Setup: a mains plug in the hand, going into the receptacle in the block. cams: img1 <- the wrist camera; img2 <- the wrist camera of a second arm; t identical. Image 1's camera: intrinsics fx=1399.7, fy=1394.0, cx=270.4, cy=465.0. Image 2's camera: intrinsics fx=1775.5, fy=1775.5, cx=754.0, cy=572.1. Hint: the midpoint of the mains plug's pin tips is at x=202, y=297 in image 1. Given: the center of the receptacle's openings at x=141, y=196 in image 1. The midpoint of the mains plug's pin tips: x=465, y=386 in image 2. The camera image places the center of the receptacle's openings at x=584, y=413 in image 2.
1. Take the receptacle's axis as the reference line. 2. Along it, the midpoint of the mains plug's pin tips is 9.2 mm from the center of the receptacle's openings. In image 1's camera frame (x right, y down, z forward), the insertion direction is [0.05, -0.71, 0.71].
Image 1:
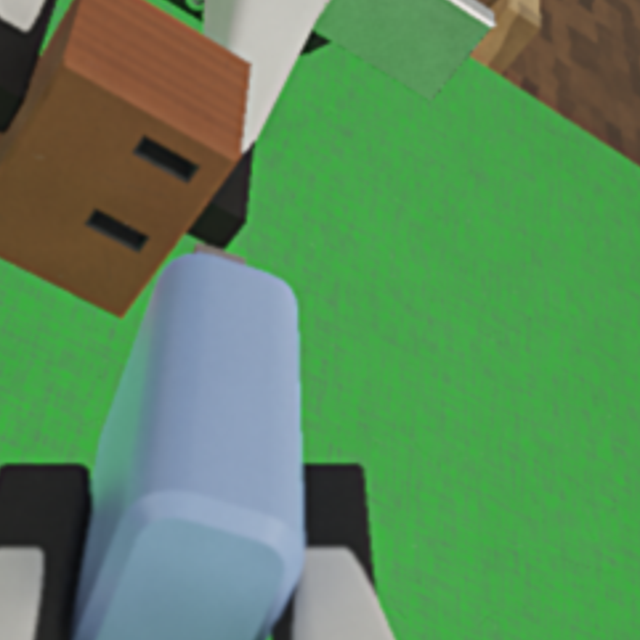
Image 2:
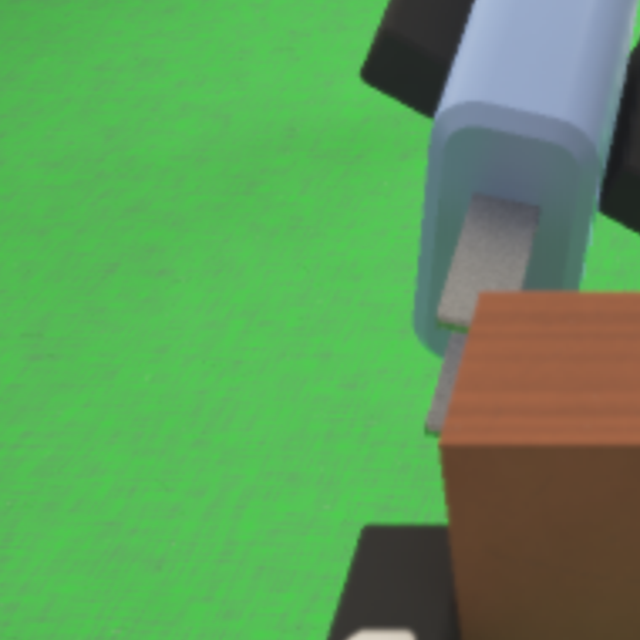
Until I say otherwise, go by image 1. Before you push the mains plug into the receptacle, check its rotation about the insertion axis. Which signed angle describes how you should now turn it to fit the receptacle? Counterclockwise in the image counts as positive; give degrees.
-12°
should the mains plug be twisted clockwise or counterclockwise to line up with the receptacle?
clockwise
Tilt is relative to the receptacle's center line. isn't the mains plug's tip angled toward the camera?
no
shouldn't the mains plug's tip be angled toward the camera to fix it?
yes
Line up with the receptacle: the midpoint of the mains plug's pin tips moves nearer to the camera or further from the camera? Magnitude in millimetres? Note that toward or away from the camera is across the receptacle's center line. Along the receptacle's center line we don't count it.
Nearer, 7 mm
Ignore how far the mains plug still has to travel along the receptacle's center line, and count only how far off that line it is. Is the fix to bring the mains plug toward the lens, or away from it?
Toward the lens, 7 mm.
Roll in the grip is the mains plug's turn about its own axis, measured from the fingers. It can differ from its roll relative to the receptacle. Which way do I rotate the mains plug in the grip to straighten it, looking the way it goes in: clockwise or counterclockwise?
counterclockwise
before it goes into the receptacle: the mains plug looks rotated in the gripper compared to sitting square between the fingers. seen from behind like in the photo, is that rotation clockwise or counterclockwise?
clockwise
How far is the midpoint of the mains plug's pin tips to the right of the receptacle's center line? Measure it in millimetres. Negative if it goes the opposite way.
9
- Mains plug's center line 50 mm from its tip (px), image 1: x=179, y=544
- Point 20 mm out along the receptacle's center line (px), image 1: x=121, y=295
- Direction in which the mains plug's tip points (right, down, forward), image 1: [0.00, -0.57, 0.82]
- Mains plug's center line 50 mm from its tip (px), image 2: x=546, y=83
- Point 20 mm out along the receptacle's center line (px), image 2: x=601, y=301
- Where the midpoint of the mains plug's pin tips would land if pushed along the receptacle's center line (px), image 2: x=450, y=442
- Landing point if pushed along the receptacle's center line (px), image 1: x=208, y=253
